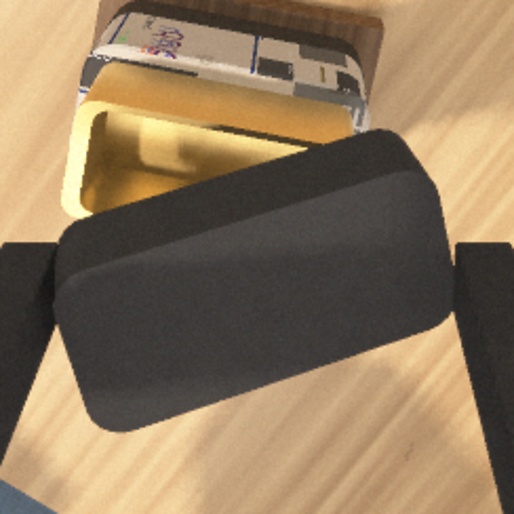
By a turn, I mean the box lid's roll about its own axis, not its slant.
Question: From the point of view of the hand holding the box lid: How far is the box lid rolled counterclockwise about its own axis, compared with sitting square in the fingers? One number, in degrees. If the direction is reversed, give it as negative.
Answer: 12
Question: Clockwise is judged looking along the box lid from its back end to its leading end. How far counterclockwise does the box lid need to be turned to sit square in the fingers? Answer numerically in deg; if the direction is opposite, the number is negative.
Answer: -12
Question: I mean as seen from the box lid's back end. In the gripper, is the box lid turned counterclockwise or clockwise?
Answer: Counterclockwise
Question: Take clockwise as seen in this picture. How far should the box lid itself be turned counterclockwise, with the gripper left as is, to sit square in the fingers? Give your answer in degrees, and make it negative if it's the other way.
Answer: -12
